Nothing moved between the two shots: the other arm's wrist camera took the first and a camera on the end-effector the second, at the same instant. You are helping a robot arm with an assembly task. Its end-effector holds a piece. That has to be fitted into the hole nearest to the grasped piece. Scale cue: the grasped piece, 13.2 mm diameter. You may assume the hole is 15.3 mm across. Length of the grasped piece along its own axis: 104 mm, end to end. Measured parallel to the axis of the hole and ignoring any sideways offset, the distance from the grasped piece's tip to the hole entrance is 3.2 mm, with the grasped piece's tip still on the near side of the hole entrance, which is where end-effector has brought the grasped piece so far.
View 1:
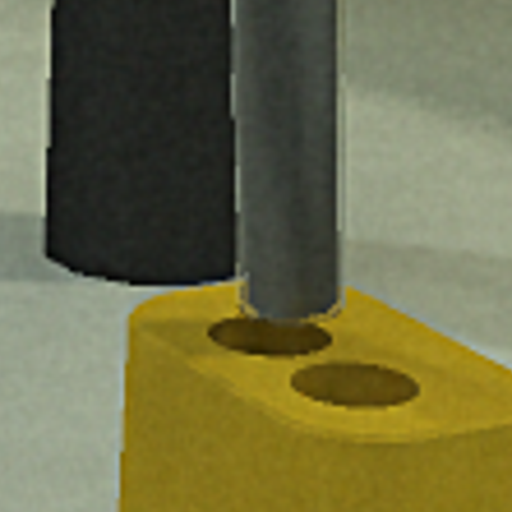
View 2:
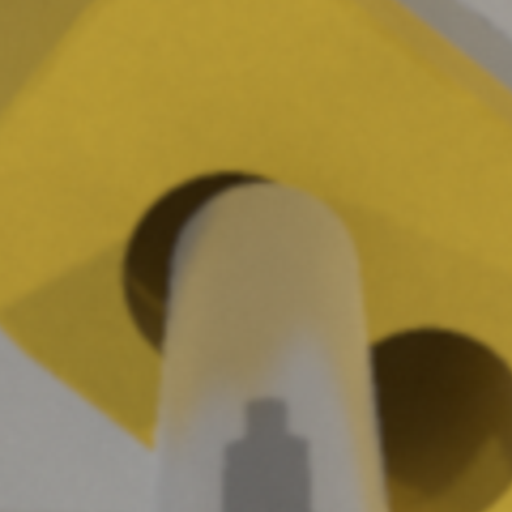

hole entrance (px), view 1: (269,335)
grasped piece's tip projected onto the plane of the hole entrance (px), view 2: (261,262)
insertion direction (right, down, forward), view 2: [-0.01, -0.15, 0.99]
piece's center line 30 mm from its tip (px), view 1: (288,69)
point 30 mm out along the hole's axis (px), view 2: (266,374)
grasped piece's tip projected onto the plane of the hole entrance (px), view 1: (290,336)
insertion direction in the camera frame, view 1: [-0.02, 0.91, 0.42]
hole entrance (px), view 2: (227,274)

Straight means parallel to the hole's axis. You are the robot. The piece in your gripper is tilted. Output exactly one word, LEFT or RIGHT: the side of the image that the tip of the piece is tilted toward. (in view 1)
RIGHT
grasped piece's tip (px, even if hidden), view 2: (265,271)
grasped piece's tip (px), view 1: (292,312)
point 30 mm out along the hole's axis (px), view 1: (287,96)
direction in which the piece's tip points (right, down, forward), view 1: [0.06, 0.92, 0.39]

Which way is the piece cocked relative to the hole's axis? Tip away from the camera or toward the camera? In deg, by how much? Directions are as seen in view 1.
toward, 1 deg

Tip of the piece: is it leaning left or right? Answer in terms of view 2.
Right.

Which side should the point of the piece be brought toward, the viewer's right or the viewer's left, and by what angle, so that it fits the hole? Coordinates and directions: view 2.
The viewer's left, 5°
